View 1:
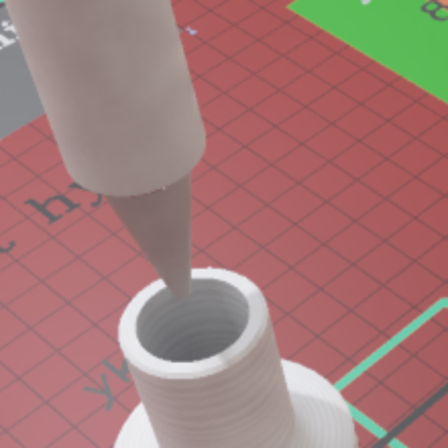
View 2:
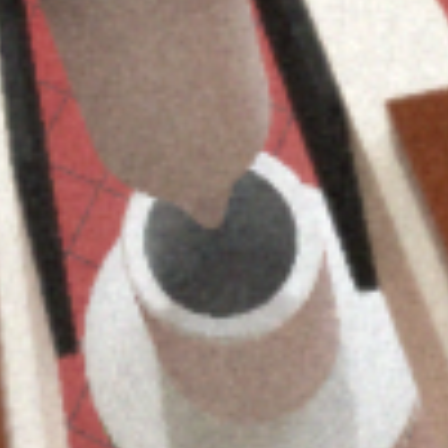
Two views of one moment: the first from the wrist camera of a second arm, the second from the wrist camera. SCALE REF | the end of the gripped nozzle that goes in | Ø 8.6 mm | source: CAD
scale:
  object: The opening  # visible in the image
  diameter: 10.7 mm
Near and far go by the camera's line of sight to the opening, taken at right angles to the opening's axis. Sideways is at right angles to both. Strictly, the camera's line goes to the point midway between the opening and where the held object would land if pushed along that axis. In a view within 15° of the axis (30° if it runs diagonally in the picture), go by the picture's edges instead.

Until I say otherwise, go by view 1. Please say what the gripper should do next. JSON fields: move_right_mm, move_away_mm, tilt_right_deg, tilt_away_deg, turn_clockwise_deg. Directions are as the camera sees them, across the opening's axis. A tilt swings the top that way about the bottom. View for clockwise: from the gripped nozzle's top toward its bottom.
{"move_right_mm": 0.2, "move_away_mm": 0.1, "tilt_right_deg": 0, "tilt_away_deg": 0, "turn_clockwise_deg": 0}
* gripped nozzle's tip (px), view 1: [182, 292]
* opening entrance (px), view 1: [192, 319]
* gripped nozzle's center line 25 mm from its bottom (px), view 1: [115, 81]
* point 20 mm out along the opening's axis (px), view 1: [143, 163]
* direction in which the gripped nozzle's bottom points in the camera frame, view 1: [0.00, 0.66, 0.75]
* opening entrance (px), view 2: [220, 238]
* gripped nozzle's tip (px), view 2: [210, 216]
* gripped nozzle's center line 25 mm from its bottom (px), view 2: [164, 62]
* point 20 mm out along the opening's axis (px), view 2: [185, 123]
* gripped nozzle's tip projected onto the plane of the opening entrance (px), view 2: [216, 238]
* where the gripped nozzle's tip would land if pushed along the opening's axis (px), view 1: [191, 320]
